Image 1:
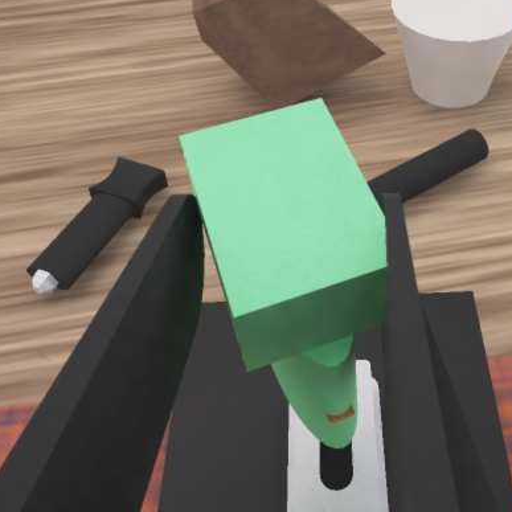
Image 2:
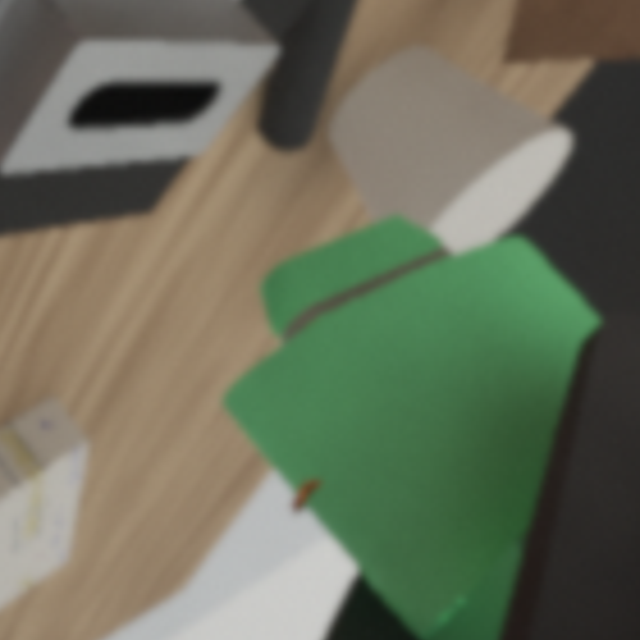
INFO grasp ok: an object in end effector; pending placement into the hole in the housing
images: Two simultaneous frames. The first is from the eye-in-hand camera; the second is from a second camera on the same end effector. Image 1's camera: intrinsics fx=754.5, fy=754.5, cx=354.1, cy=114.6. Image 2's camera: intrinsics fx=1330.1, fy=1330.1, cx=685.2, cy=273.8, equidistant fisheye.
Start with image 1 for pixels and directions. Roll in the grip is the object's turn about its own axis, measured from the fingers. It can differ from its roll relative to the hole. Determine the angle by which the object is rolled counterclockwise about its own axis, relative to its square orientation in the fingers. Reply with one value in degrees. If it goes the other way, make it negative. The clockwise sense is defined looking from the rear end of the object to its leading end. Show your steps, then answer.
Across its leading end, its midline runs from [294, 366] to [317, 358]
Square in the fingers, that would run from [293, 362] to [318, 362]
So it's rolled about 21° counterclockwise
=> 21
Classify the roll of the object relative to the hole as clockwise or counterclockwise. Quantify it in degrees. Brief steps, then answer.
Across its leading end, its midline runs from [294, 366] to [317, 358]
Matched to the hole, that would run from [293, 363] to [318, 361]
So it's rolled about 18° counterclockwise
=> 18° counterclockwise
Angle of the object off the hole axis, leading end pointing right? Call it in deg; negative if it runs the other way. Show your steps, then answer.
Leading end at [306, 362]
30 mm back along its center line: [293, 265]
If it were straight, that would be at [297, 256]
The difference has a component of 4.8 px left
At about 6.3 px/mm, that's 4.8 / 6.3 = 0.8 mm
Its rear end leans asin(0.8 / 30) = 2° that way, so its leading end points right
=> 2
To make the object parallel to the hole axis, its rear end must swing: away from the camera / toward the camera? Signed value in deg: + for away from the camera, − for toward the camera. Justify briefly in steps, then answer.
If it were straight, the object would be seen about 33° from end-on
It's seen about 29° from end-on
Its rear end leans 33 - 29 = 4° toward the camera, so its leading end points away from the camera
=> 4
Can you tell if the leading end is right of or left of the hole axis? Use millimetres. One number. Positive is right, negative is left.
-4.9
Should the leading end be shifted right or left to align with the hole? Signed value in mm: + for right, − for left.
4.9
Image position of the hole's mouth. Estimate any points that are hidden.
[335, 432]
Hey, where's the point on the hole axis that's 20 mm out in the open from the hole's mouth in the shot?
[333, 379]
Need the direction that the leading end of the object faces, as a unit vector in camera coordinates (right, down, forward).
[0.02, 0.73, 0.68]
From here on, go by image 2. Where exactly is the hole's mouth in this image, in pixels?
[148, 104]
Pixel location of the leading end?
[332, 252]
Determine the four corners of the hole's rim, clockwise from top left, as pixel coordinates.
[91, 84], [227, 82], [198, 121], [62, 129]
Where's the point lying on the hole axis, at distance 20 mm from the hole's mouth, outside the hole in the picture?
[265, 244]
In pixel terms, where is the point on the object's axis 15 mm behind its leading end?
[433, 367]
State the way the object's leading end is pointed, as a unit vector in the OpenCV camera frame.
[-0.69, -0.71, 0.17]
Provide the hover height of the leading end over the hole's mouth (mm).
25.9
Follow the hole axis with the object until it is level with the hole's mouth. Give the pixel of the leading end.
[174, 68]
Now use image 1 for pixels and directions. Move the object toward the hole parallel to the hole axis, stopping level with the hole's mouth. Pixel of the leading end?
[311, 433]
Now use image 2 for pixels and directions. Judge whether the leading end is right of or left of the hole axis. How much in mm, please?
4.4 mm right
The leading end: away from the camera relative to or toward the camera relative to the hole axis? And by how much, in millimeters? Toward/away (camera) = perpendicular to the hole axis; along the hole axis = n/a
2.2 mm toward
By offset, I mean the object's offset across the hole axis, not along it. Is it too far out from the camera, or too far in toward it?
Too far in toward the camera, 2.2 mm.
